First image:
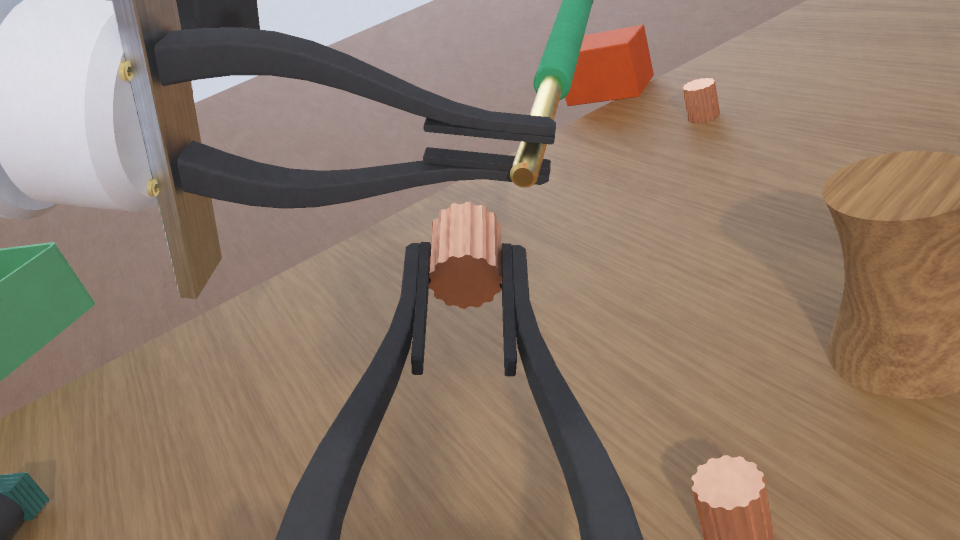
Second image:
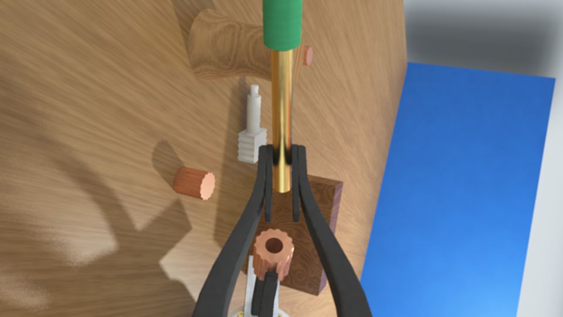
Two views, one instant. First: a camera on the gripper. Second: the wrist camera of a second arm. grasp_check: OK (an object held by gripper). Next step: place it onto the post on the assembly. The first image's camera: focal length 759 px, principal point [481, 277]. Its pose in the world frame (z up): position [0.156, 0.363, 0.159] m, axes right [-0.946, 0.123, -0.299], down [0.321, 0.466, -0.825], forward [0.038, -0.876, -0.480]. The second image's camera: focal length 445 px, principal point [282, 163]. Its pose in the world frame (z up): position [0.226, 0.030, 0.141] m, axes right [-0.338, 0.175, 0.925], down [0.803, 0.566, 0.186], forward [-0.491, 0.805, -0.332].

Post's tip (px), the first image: [523, 177]
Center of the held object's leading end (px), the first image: [466, 229]
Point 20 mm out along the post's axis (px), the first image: [510, 218]
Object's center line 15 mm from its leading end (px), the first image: [465, 272]
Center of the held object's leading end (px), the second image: [274, 245]
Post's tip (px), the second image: [282, 188]
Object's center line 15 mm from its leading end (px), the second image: [271, 262]
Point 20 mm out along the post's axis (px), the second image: [282, 223]
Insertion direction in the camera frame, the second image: [0.00, -0.80, -0.60]
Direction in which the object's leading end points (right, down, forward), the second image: [0.10, -0.65, -0.75]
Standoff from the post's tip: 22.7 mm
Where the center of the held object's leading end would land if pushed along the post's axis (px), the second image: [273, 205]
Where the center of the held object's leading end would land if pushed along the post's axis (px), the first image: [484, 182]
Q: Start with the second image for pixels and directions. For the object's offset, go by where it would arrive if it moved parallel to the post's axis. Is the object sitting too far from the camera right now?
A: No
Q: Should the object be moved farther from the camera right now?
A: Yes
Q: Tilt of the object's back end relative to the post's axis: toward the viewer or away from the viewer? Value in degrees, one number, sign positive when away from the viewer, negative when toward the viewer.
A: 12
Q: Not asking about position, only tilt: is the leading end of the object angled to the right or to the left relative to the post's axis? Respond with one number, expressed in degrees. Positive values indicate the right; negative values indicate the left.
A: 5
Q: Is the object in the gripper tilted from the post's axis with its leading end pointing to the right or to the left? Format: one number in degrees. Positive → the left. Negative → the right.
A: -5
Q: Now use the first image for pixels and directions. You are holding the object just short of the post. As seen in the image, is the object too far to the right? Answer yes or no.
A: No
